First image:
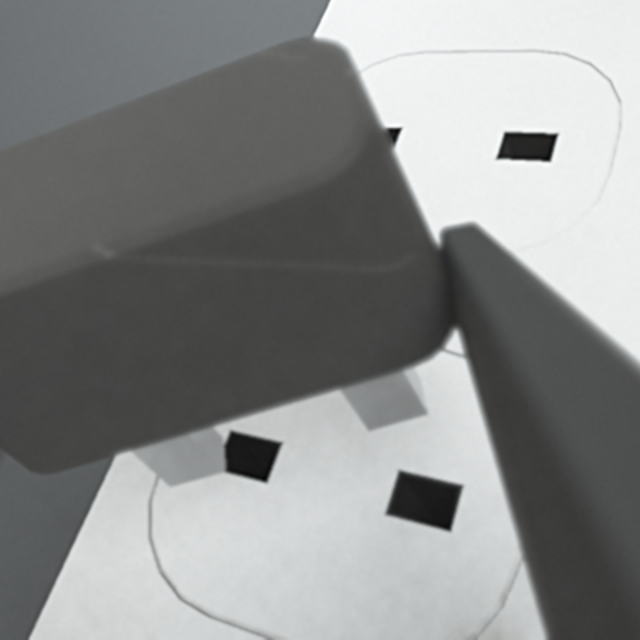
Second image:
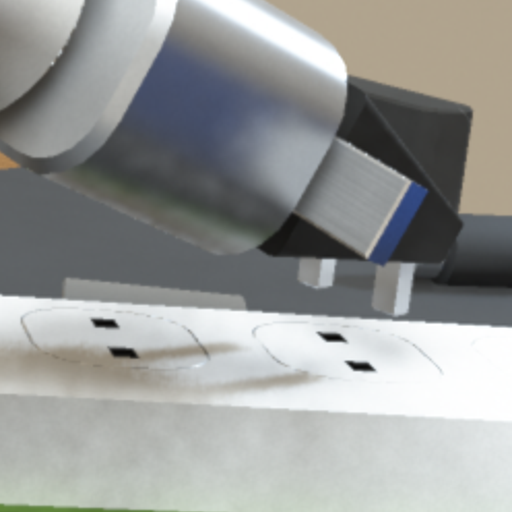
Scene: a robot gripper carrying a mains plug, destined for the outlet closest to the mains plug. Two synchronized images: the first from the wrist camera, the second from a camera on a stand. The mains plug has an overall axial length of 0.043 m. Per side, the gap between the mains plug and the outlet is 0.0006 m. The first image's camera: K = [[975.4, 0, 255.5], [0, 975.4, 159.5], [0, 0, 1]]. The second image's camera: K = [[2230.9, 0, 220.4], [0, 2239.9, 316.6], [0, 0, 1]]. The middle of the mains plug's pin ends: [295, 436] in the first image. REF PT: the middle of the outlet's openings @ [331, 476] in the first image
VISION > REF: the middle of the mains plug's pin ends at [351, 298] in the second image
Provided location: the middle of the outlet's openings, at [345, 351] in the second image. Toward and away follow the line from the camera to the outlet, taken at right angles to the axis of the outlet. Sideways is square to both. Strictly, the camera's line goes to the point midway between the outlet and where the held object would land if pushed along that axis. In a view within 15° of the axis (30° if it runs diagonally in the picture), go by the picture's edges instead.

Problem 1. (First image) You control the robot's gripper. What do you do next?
Turn the mains plug 29 degrees clockwise, as seen from its back end. Then guide it straight in.
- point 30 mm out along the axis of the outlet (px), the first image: [221, 341]
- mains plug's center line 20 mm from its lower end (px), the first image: [215, 338]
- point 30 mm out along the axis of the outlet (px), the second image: [365, 208]
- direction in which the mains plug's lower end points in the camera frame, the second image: [-0.12, 0.96, 0.24]
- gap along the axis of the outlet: 11 mm
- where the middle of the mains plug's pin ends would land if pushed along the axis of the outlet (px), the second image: [344, 351]
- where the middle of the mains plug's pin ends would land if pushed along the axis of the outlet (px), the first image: [331, 481]
